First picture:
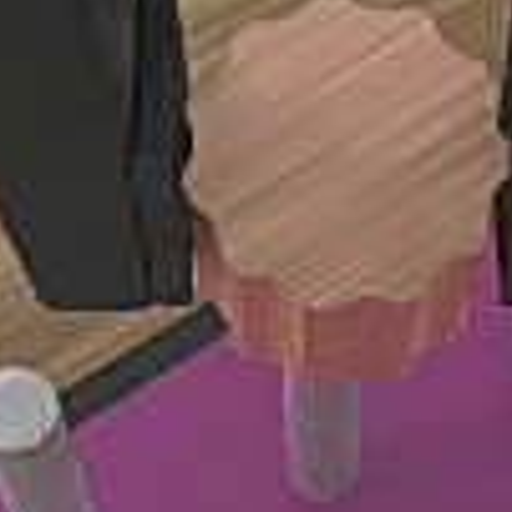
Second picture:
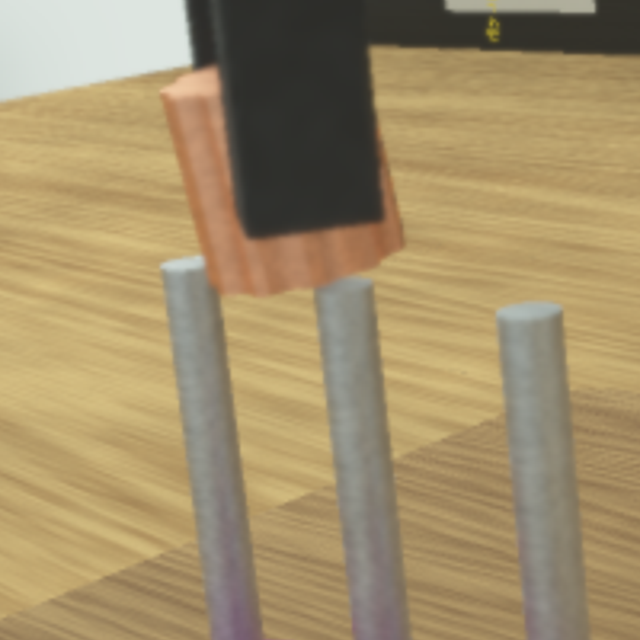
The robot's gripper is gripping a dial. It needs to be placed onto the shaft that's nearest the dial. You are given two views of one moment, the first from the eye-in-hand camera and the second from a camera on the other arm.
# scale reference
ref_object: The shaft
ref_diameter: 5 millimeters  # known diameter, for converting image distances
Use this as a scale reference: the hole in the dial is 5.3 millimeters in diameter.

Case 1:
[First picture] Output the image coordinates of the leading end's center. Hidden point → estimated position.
[339, 249]

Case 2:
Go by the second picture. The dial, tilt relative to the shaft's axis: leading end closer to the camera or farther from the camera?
farther

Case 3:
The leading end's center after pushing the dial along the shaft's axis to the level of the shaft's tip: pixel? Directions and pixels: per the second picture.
[312, 293]

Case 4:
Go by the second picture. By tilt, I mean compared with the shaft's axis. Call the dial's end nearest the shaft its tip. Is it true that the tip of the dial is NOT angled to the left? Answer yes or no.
yes

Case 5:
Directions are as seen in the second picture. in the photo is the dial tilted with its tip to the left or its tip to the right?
right

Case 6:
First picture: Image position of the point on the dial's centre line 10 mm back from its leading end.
[343, 192]

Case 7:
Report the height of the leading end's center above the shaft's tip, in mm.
3

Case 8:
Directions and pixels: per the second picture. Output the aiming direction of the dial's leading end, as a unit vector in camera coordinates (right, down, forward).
[0.23, 0.94, 0.27]

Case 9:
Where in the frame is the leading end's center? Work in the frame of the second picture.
[308, 261]

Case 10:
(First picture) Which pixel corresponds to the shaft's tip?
[316, 224]

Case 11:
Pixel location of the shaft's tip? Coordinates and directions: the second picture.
[343, 284]

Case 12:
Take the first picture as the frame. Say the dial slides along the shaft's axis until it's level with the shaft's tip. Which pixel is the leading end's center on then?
[339, 268]

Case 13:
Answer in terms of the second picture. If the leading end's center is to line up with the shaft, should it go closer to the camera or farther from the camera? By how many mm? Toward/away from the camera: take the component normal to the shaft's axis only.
2 mm farther

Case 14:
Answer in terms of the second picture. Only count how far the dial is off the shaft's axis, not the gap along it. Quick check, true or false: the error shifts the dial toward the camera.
True
